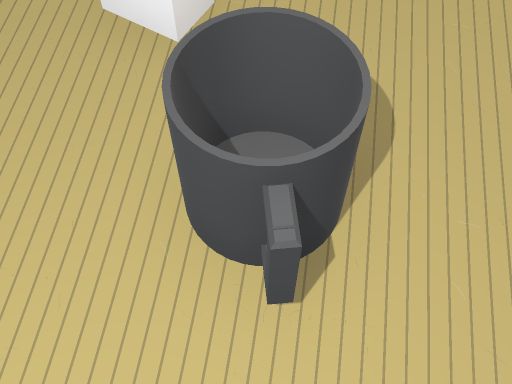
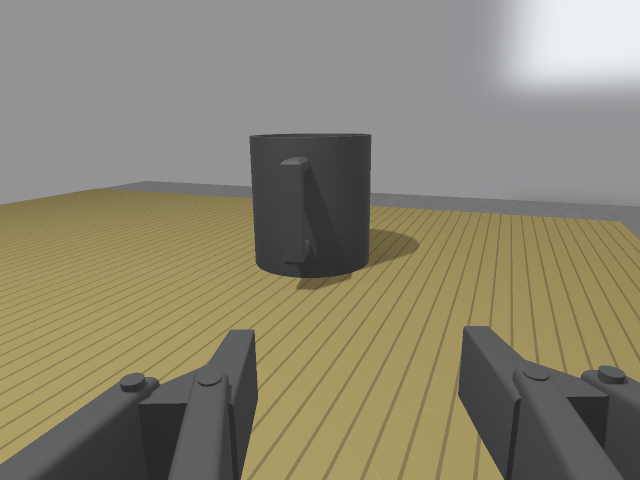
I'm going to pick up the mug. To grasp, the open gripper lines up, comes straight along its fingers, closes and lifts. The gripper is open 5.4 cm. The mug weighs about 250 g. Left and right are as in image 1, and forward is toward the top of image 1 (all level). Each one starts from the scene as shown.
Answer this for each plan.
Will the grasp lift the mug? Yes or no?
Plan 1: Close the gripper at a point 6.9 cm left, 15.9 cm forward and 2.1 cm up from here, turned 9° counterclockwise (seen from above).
Yes
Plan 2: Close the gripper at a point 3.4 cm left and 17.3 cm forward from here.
No
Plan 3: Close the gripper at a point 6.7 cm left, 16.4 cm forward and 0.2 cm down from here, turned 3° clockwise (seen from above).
Yes
